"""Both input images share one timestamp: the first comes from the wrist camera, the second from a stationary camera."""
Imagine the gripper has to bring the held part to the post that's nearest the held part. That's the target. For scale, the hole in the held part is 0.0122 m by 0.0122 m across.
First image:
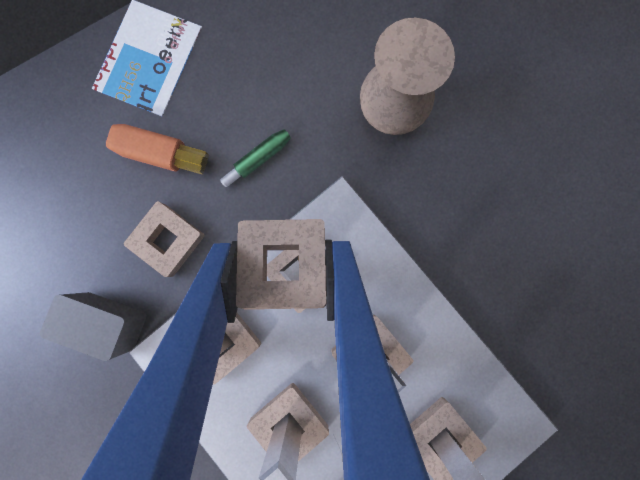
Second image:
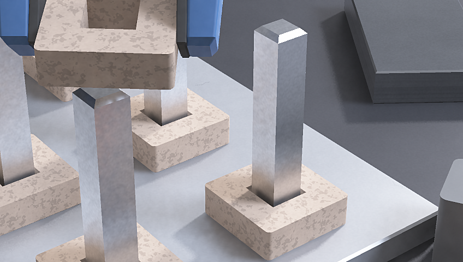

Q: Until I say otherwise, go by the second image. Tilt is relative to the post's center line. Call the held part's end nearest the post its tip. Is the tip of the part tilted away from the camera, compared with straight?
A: Yes

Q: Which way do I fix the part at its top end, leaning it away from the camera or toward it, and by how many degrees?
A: Away from the camera, 8°

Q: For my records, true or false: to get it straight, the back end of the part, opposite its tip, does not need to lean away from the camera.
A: False

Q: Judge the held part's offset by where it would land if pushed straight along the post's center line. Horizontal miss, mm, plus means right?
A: 3.3 mm

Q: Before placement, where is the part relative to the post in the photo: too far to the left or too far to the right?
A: It's too far to the right.

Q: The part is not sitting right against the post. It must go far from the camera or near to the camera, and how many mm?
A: Far from the camera, by 2.7 mm.
